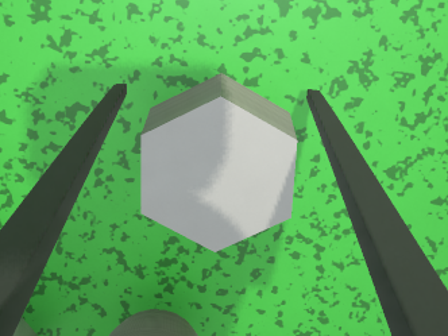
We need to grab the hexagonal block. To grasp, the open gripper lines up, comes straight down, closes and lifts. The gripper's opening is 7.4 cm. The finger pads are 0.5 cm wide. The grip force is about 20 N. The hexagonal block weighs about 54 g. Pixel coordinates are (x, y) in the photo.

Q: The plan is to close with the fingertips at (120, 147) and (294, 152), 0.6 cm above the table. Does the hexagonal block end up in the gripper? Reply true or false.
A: true
